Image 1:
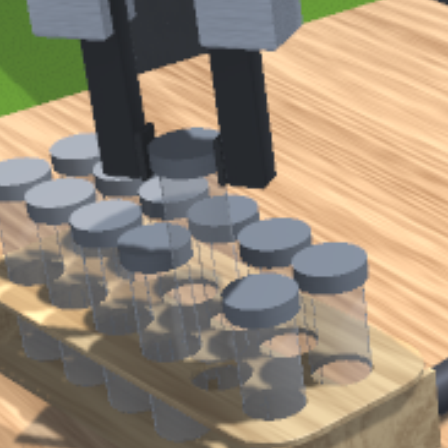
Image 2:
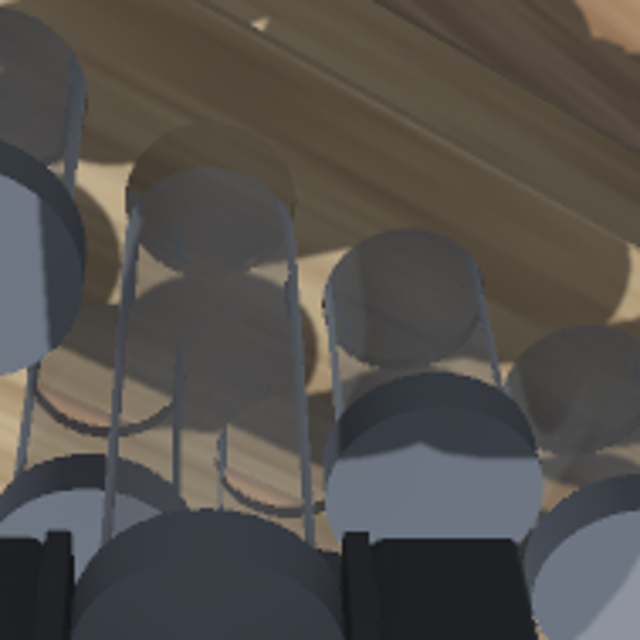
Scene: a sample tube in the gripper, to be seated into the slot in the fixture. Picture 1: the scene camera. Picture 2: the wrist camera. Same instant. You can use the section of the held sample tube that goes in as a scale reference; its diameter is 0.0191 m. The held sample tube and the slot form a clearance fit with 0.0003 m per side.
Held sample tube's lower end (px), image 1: [217, 349]
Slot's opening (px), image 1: [221, 374]
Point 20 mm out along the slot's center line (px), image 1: [213, 318]
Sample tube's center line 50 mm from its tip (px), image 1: [196, 204]
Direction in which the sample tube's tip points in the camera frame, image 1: [0.05, 0.86, 0.51]
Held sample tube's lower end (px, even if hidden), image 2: [210, 242]
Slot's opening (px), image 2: [210, 203]
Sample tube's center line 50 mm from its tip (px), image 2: [208, 518]
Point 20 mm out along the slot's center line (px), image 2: [210, 293]
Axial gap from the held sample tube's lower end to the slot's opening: 9 mm
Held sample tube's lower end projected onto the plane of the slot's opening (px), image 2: [210, 202]
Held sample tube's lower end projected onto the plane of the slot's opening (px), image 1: [221, 374]
